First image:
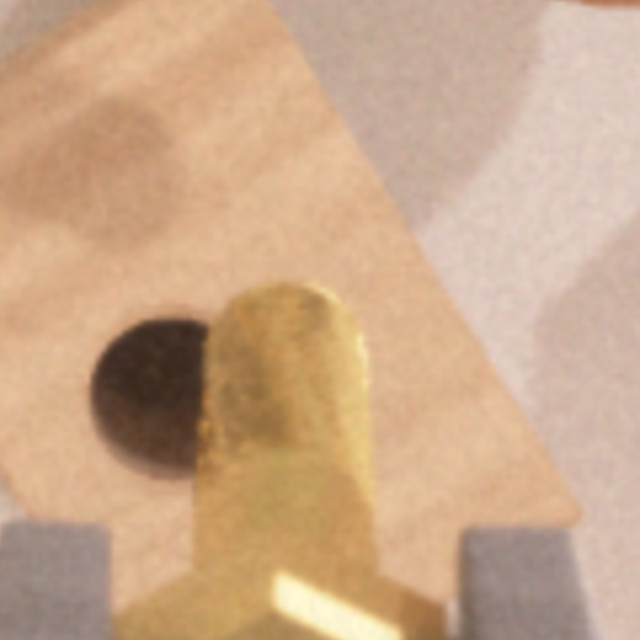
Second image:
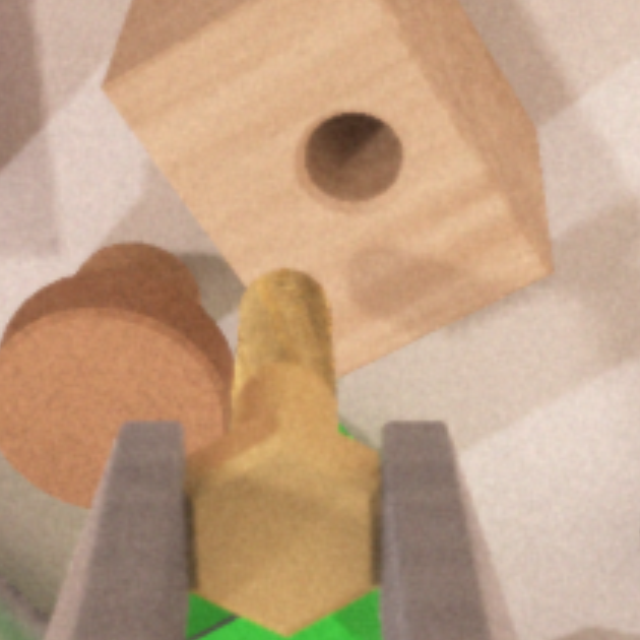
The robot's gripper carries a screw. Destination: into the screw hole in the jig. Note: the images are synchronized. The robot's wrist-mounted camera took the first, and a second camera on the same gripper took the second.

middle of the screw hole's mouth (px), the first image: (171, 401)
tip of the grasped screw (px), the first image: (286, 352)
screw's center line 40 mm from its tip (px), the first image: (283, 626)
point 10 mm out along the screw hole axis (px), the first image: (175, 424)
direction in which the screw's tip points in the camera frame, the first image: [0.02, -0.38, 0.93]
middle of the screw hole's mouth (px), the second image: (353, 161)
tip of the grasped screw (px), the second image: (285, 310)
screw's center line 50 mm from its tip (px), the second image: (283, 515)
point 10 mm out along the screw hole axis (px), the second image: (350, 202)
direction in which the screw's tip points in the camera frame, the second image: [0.02, -0.38, 0.93]
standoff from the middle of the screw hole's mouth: 0.0226 m
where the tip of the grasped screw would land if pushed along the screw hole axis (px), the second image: (297, 210)
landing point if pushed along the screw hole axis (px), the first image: (266, 307)

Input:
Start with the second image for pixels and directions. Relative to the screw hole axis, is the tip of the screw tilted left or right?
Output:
left

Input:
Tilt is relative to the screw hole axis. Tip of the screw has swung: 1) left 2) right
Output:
1

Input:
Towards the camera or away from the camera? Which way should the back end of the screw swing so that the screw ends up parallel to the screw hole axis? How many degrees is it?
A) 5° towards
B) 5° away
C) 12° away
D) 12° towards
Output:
C

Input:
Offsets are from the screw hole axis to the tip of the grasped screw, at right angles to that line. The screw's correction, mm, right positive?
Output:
6.0 mm

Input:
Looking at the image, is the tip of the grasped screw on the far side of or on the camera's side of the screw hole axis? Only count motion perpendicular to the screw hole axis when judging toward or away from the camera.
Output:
far side

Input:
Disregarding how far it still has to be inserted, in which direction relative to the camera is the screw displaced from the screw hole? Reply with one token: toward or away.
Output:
away
